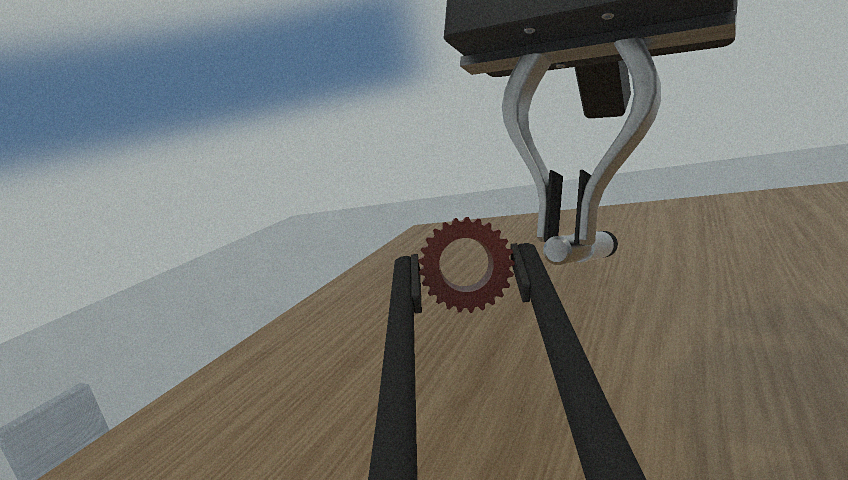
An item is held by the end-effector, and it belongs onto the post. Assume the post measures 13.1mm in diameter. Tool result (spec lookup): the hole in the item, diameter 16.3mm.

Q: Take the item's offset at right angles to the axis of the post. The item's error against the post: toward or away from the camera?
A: Away
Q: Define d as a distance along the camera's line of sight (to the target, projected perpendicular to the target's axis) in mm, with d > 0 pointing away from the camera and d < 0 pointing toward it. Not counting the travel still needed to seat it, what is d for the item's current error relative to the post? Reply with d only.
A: 8
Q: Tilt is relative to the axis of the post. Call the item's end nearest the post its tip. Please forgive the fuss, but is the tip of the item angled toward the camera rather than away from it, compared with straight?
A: No
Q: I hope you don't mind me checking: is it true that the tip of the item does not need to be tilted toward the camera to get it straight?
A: No
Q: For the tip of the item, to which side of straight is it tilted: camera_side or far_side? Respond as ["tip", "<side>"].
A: ["tip", "far_side"]
